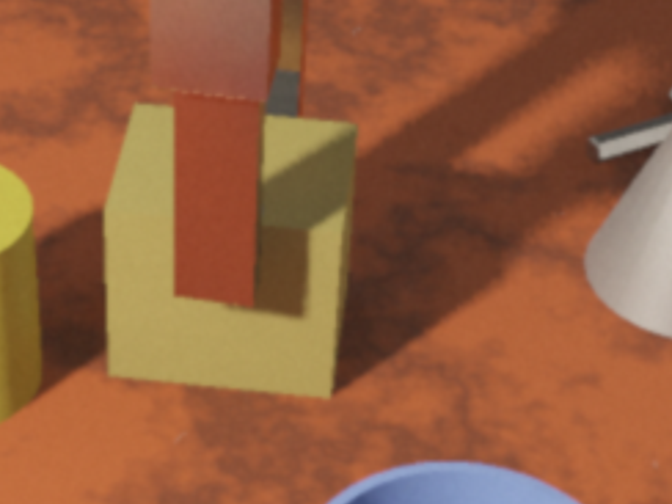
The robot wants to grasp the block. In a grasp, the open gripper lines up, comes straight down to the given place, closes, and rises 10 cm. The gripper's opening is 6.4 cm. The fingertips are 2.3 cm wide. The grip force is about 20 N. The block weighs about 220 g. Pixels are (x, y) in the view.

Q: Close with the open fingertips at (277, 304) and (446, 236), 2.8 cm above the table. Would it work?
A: No
